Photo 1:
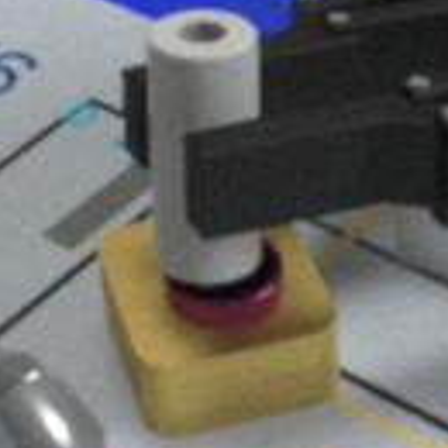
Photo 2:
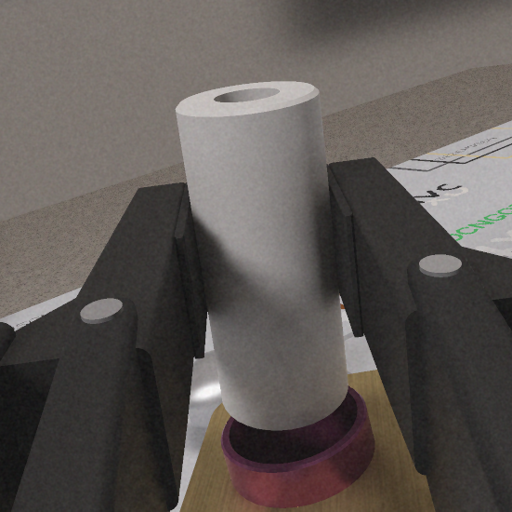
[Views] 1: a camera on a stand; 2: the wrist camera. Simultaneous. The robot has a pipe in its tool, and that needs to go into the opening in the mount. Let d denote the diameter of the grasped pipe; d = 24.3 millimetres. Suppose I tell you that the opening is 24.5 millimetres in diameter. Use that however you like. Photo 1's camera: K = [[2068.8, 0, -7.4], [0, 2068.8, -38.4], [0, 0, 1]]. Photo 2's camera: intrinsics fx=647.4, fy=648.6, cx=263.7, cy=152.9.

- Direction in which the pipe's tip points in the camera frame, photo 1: [0.06, 0.91, 0.40]
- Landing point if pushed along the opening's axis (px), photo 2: (290, 408)
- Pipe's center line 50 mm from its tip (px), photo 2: (251, 134)
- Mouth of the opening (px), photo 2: (292, 419)
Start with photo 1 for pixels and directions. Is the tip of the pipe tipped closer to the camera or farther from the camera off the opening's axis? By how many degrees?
Closer, 8.6°
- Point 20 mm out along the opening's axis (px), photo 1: (217, 197)
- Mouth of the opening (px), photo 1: (222, 264)
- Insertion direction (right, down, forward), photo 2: [0.24, 0.96, 0.17]
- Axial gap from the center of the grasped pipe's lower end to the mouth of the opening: 4.6 mm
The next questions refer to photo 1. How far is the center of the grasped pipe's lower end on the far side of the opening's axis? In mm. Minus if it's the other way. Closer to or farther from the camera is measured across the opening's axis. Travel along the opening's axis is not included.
-1.6
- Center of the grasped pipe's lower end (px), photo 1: (206, 255)
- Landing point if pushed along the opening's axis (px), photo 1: (208, 270)
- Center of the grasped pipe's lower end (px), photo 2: (284, 386)
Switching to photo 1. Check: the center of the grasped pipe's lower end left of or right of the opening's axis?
Left
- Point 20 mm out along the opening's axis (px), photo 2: (266, 321)
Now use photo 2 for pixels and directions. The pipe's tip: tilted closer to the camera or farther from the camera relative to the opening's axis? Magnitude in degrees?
Farther, 6.6°
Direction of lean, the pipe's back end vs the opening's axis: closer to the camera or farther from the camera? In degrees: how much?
Closer, 6.6°
